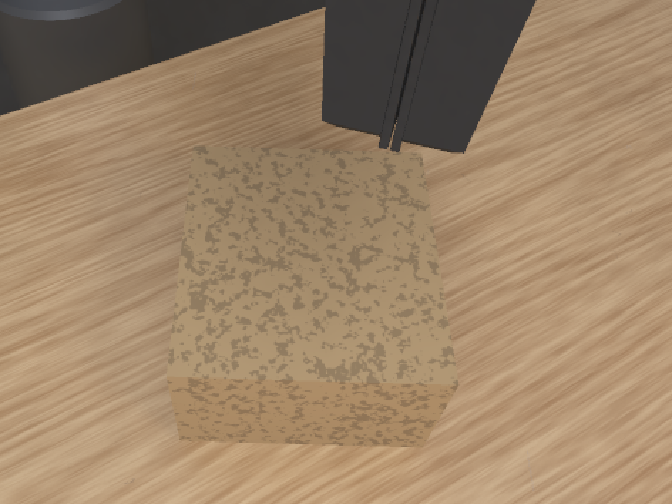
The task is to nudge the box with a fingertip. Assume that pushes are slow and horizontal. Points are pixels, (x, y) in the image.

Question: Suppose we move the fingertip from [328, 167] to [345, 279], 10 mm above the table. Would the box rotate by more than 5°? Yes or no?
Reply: Yes
